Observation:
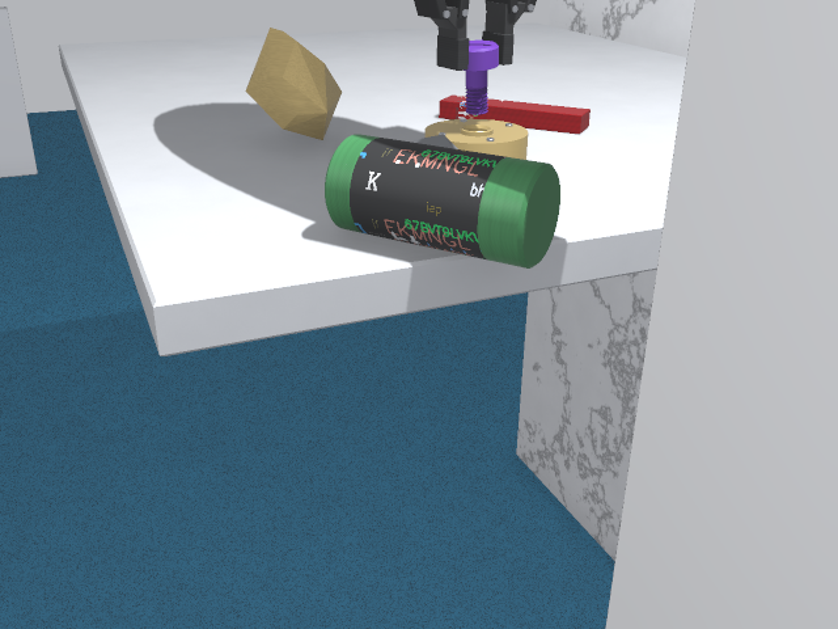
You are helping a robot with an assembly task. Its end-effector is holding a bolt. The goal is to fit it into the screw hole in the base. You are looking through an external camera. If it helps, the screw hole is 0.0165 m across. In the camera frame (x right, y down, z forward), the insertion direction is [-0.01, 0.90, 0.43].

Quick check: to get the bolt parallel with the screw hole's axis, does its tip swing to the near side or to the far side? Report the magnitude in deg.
4° to the near side

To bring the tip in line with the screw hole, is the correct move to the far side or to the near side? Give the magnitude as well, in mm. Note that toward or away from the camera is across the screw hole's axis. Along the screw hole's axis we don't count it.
Hard to tell from this view: somewhere between 10.0 mm to the near side and 6.0 mm to the far side. I'd look again from closer, or from another side.

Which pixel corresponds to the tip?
(476, 111)

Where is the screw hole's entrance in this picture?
(476, 128)

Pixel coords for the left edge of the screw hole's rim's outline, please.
(464, 127)

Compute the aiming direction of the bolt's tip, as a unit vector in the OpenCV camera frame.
[0.04, 0.87, 0.49]

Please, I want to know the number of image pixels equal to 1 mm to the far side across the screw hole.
0.3

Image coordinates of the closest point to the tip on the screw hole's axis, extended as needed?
(477, 112)

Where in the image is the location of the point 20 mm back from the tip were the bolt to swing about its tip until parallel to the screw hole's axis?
(478, 83)

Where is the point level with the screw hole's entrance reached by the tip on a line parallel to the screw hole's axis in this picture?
(476, 128)
